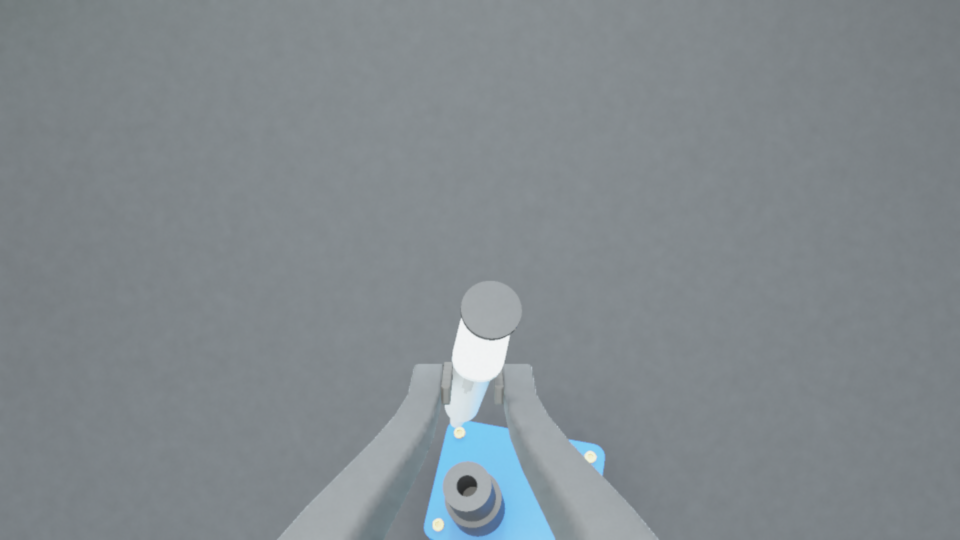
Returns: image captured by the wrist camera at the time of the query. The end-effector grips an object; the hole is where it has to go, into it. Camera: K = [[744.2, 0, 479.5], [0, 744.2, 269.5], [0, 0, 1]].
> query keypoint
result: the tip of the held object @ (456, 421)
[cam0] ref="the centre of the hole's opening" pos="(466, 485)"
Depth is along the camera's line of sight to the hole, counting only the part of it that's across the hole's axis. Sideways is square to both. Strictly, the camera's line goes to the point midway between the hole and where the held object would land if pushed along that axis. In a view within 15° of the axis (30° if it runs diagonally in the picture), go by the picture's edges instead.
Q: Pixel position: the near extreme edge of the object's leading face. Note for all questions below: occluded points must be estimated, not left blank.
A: (459, 427)
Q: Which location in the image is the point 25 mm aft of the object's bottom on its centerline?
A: (462, 401)
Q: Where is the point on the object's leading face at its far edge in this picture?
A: (454, 415)
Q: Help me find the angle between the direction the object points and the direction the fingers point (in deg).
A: 37.6
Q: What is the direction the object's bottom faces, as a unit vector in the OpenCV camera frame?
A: [-0.09, 0.39, 0.91]
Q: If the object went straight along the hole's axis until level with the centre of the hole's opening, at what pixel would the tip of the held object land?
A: (470, 453)
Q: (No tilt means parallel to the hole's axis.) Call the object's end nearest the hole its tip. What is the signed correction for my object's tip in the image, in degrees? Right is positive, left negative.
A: 7.6°
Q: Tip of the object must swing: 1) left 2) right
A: 2
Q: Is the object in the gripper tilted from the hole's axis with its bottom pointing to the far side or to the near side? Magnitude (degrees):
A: 9.5° to the far side
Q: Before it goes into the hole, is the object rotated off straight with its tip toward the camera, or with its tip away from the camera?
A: It's rotated with its tip away from the camera.
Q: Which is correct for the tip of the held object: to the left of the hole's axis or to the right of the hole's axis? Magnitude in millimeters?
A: 5.6 mm right
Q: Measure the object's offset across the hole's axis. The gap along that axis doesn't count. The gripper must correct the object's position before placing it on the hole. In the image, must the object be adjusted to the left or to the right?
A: To the left
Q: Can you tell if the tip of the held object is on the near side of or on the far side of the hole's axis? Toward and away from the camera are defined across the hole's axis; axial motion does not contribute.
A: Far side
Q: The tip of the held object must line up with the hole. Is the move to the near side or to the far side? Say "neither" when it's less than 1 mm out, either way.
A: Near side
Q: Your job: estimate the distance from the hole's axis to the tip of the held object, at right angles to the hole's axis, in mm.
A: 11.1
